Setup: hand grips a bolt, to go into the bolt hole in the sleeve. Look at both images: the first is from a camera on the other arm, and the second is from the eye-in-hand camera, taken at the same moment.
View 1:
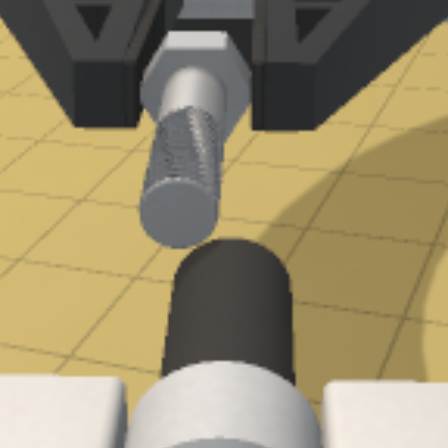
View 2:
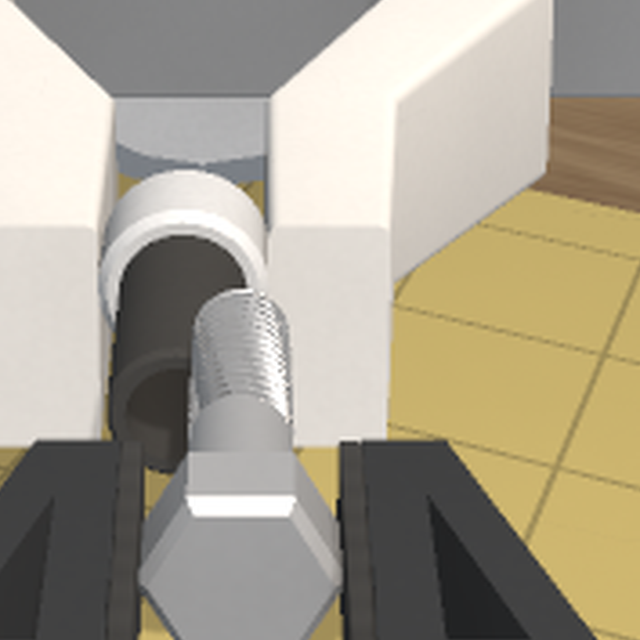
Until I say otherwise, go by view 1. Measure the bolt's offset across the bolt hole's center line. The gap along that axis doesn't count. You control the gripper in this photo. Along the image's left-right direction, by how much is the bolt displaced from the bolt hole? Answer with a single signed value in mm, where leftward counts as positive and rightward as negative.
+4 mm
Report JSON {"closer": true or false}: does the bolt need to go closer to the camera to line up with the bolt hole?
{"closer": false}
